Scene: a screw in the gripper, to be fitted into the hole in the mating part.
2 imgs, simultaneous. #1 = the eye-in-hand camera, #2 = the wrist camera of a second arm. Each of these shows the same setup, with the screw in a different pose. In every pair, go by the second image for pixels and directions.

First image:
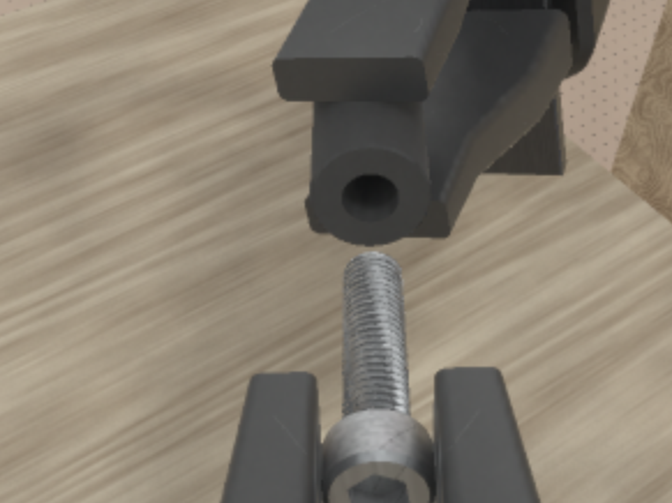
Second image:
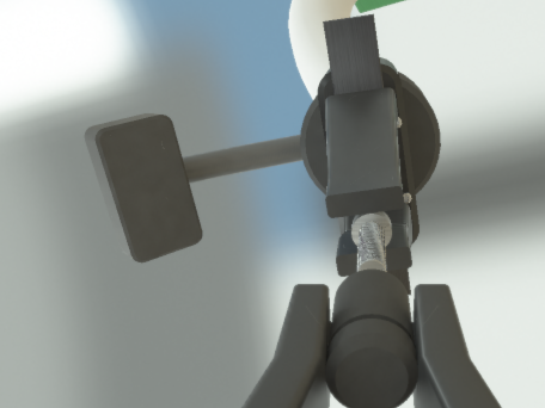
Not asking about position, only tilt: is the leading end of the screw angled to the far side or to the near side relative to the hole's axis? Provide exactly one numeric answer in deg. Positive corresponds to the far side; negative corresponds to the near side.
0

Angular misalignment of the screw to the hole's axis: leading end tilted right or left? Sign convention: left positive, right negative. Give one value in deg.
0

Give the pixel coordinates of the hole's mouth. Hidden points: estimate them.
[371, 303]

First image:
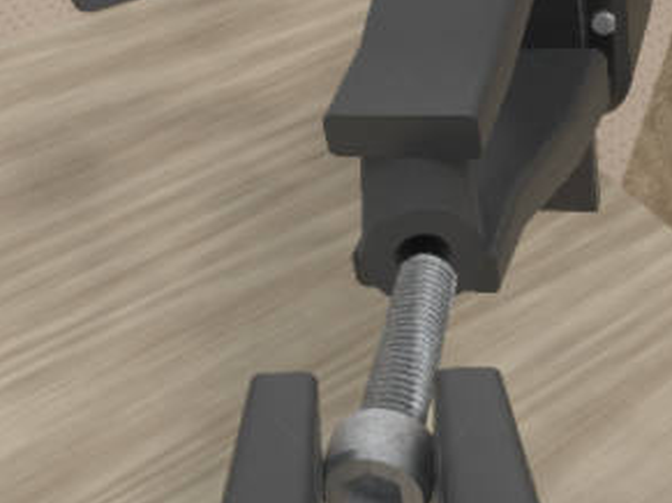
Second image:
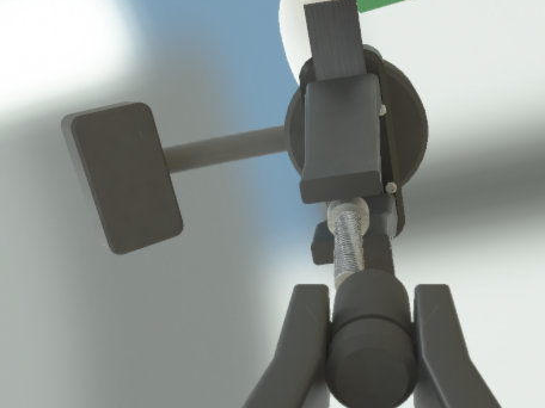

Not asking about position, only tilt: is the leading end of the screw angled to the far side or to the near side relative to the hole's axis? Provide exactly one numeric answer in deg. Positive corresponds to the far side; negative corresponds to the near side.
11

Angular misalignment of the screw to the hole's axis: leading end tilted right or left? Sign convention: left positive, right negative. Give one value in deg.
-3

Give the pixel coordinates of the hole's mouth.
[371, 303]

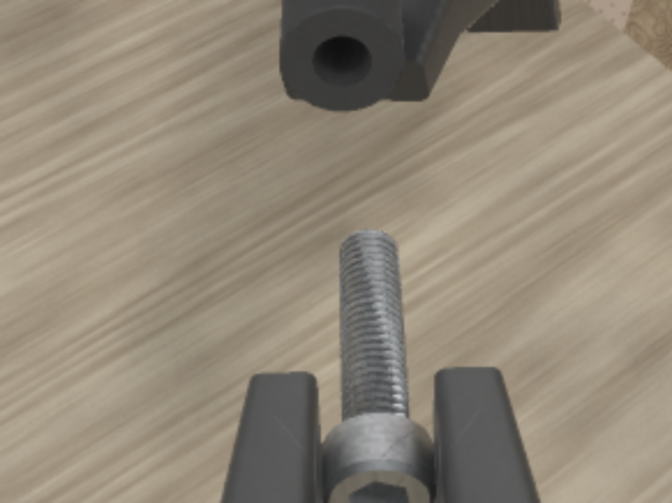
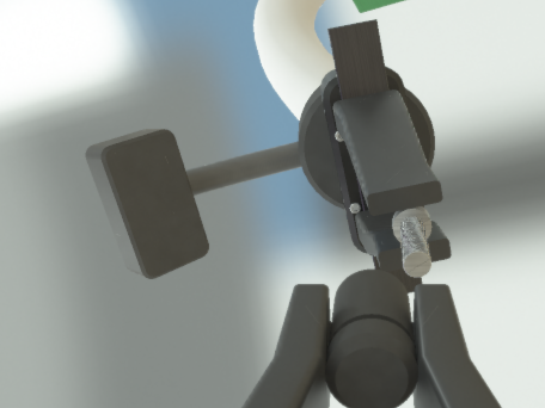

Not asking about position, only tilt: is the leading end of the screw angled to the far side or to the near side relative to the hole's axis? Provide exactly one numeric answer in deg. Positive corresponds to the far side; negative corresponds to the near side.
0

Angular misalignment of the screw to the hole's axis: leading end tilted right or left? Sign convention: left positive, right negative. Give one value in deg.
1

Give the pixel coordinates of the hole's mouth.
[371, 303]
